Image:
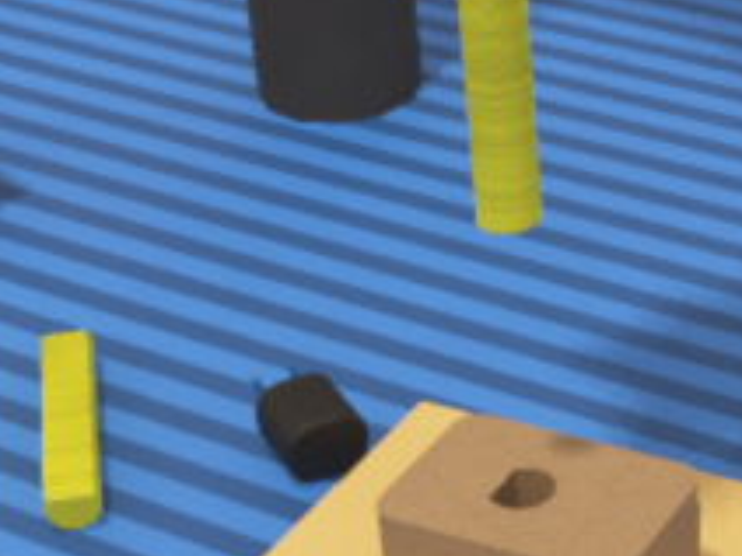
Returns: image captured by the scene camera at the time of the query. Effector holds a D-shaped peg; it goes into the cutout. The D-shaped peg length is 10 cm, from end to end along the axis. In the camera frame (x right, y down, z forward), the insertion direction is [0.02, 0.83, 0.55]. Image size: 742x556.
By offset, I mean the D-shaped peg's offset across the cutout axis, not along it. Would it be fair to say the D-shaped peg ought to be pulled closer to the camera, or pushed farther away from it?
pulled

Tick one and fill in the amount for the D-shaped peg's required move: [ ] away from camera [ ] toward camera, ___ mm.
Toward camera, 3 mm

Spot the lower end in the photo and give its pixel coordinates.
(508, 220)

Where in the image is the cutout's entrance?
(521, 488)

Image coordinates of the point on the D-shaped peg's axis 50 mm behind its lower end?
(495, 45)

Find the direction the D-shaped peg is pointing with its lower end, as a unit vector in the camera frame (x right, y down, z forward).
[0.02, 0.83, 0.55]

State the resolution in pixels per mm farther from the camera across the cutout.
2.1

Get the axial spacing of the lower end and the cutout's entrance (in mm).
84 mm

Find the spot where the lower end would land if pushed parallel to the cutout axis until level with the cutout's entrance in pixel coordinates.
(528, 480)
